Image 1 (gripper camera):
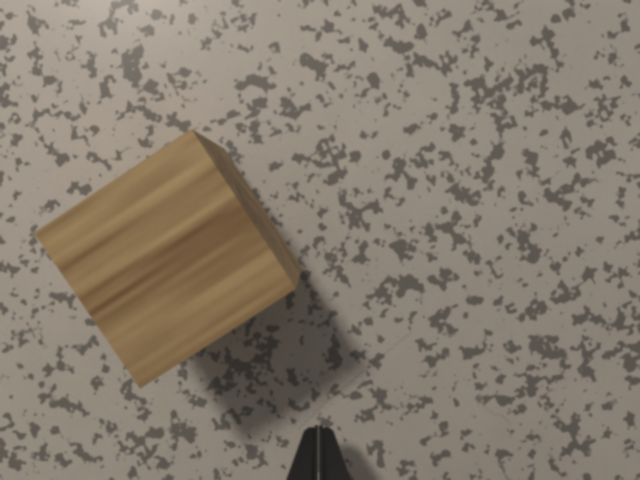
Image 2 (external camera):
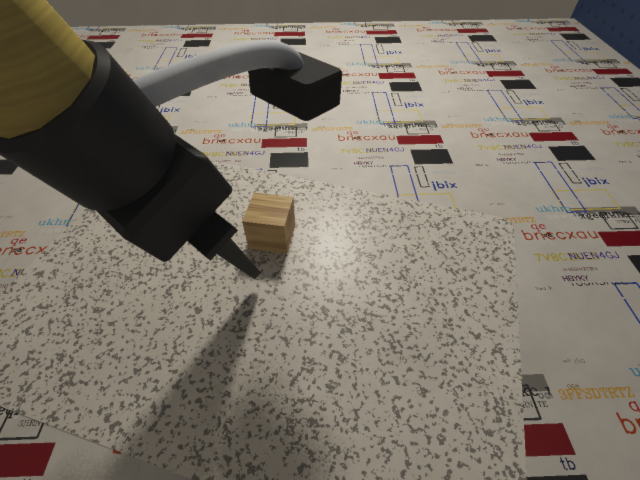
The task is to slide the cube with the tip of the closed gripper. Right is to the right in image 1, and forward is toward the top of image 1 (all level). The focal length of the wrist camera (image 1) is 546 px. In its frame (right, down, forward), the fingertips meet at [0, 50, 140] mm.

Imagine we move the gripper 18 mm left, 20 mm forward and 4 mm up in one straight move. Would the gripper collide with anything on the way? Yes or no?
No

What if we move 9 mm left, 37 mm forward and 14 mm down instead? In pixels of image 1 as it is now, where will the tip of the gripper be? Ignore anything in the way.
[284, 284]

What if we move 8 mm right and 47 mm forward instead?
[352, 255]

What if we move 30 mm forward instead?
[318, 320]

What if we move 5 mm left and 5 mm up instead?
[298, 445]
